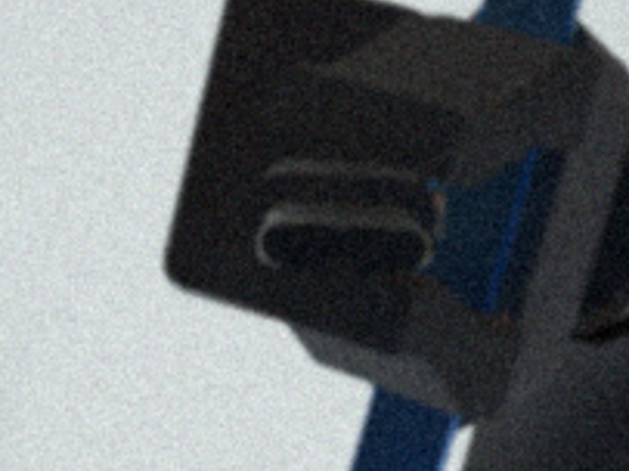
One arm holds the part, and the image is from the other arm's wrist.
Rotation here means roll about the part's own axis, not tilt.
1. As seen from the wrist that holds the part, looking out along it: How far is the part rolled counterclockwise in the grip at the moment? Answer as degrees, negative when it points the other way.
-13

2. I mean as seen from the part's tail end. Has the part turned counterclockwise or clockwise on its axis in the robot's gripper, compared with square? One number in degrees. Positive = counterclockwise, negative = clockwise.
-13

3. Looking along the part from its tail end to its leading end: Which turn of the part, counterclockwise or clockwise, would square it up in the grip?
counterclockwise

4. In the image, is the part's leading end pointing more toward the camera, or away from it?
toward
